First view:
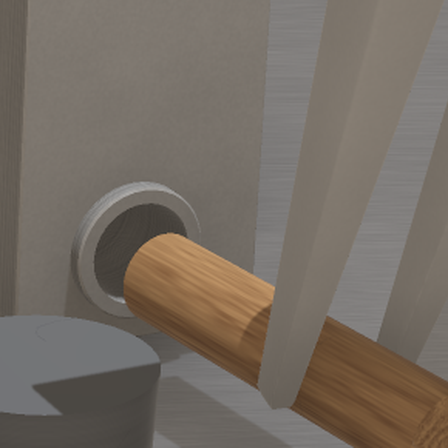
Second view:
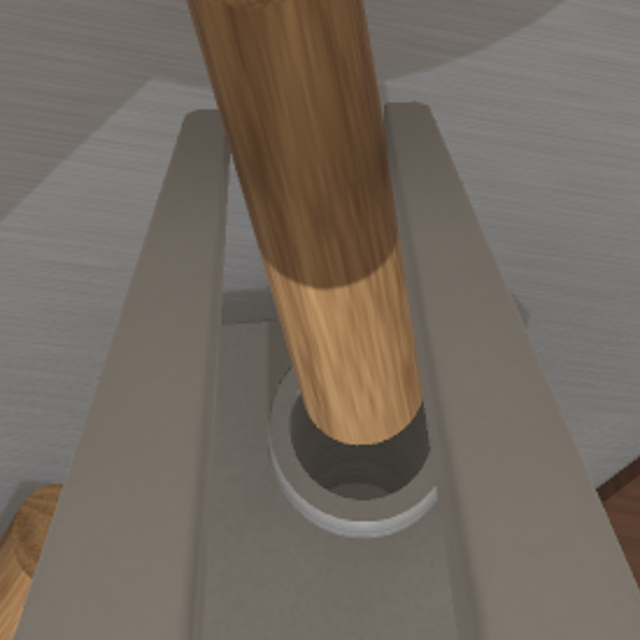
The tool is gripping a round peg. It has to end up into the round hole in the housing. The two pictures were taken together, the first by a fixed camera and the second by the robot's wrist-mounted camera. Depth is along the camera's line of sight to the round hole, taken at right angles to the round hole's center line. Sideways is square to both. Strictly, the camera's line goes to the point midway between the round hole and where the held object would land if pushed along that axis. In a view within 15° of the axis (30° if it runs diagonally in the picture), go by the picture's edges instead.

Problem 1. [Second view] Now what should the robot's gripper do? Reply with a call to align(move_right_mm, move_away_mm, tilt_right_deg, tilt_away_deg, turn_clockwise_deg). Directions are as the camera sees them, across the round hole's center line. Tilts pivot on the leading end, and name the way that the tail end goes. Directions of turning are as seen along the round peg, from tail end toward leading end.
align(-0.1, -1.3, 8, 1, 0)
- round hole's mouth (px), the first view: (141, 253)
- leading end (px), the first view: (160, 277)
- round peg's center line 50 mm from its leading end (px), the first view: (345, 382)
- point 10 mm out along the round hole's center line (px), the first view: (168, 273)
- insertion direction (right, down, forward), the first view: [-0.51, -0.21, 0.83]
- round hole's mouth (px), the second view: (361, 423)
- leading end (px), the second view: (363, 379)
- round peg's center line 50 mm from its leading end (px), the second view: (304, 123)
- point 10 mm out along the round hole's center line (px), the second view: (362, 381)
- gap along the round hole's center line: 8.0 mm
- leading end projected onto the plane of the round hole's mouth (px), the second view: (362, 412)
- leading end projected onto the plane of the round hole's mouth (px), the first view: (139, 261)

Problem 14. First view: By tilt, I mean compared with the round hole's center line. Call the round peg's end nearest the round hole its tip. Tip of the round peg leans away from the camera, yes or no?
No

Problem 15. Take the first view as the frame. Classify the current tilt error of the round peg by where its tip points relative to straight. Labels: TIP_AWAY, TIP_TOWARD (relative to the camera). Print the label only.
TIP_TOWARD
